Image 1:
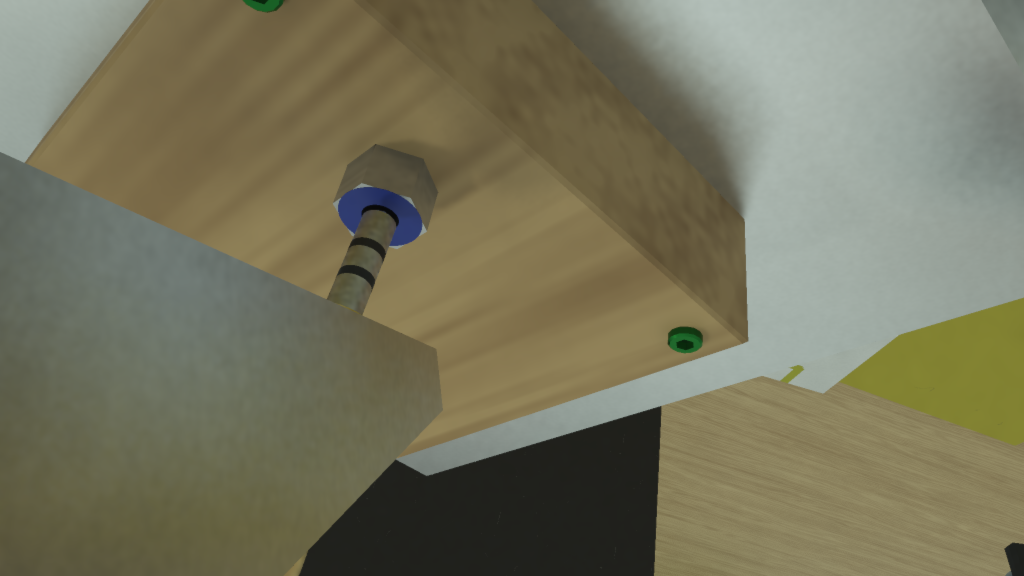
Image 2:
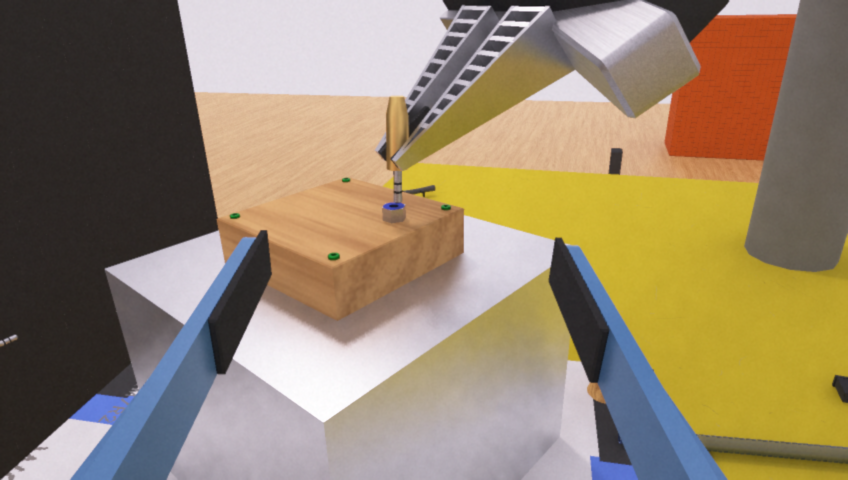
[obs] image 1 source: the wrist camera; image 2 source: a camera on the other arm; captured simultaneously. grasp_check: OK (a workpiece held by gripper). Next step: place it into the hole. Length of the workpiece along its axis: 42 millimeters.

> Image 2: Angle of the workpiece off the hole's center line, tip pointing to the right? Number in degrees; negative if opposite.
-2
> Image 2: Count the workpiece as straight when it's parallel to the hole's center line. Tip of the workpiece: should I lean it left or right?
Right.
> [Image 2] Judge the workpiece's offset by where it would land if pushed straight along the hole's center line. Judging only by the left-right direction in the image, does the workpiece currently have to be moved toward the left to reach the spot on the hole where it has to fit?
Yes
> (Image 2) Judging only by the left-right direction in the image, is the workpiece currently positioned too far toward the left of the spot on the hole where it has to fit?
No
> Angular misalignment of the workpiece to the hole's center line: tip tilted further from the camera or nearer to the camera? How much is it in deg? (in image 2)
Nearer, 2 deg
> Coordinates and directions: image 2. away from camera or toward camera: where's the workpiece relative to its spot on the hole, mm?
toward camera, 0.7 mm
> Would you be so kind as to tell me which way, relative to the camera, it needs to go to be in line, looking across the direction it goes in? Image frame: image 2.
Away from the camera
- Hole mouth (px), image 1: [380, 217]
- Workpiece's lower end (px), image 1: [380, 218]
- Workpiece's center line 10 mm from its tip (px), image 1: [349, 296]
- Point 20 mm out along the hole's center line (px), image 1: [323, 385]
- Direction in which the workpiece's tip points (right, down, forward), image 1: [0.19, -0.76, 0.62]
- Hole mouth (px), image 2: [393, 206]
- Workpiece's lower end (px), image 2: [397, 202]
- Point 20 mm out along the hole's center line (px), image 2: [391, 157]
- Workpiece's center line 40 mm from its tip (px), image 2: [396, 100]
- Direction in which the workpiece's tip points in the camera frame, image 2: [0.00, 0.93, 0.37]
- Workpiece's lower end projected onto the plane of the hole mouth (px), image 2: [398, 206]
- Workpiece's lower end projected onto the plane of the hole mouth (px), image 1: [384, 206]
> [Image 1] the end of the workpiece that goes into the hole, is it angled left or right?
right
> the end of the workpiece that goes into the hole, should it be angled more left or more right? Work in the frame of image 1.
left
